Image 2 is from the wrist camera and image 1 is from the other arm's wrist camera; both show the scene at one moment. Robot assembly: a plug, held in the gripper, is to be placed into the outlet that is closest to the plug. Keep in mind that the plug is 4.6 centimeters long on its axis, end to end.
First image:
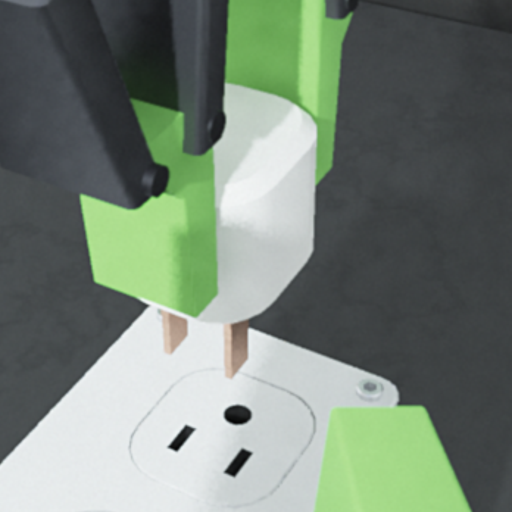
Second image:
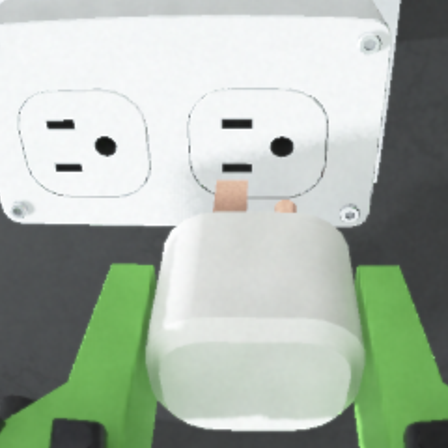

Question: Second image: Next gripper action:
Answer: It's lined up and straight, so slide it straight in.
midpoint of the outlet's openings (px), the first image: [222, 433]
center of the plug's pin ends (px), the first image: [220, 340]
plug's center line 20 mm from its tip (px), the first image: [217, 256]
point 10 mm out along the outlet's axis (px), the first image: [222, 397]
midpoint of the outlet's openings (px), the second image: [258, 146]
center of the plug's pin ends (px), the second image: [257, 207]
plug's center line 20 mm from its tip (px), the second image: [256, 273]
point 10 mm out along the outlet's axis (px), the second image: [257, 169]
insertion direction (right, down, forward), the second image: [-0.03, -0.58, 0.82]
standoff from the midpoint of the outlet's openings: 24.6 mm
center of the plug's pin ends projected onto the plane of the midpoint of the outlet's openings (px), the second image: [257, 146]
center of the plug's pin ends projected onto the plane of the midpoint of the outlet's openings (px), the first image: [222, 433]
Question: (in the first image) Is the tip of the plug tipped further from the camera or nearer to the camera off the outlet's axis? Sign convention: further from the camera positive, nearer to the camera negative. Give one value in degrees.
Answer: 0.4
